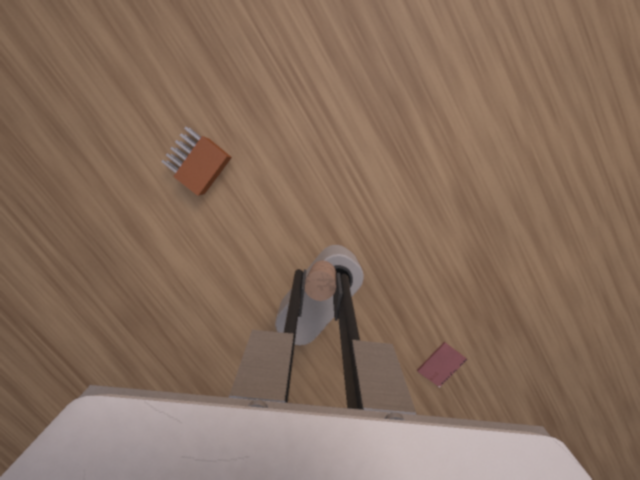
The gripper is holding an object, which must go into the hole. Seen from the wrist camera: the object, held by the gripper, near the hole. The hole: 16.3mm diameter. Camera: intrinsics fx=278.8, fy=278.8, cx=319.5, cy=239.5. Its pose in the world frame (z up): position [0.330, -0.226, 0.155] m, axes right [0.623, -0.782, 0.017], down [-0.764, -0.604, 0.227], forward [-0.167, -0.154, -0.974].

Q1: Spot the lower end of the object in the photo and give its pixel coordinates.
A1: x=322, y=272
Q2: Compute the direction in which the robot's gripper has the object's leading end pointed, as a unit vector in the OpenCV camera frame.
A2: [0.08, -0.22, 0.97]
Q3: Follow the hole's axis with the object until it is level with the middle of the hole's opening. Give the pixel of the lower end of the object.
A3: x=322, y=270
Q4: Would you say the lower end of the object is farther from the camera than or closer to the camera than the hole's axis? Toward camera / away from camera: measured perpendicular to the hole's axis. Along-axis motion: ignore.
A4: Closer
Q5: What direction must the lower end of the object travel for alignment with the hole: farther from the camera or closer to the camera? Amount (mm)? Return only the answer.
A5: Farther, 8 mm
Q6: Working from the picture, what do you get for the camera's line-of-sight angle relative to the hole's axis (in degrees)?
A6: 21.9°
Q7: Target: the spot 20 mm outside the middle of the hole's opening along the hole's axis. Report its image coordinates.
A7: x=340, y=293
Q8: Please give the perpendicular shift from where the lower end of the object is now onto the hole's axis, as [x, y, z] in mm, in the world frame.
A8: [1.0, -11.4, 0.0]
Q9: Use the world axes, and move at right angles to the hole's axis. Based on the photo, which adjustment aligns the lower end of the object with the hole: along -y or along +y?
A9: -y
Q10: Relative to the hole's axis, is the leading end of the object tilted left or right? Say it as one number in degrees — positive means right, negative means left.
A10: 5.6
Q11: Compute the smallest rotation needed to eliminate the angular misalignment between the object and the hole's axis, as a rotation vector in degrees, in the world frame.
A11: [5, 3, 0]
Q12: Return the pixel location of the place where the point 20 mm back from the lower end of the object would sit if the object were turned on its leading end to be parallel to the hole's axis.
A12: x=323, y=284
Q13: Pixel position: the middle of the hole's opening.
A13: x=338, y=280
